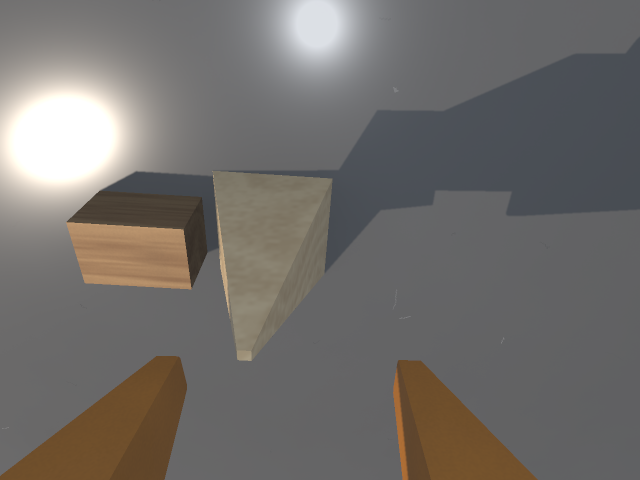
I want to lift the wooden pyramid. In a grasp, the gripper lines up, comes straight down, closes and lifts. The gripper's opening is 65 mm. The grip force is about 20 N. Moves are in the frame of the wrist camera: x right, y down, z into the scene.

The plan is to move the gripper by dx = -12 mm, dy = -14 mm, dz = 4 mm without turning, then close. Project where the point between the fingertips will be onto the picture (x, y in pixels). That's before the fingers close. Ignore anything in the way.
(251, 324)

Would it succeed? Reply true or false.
true
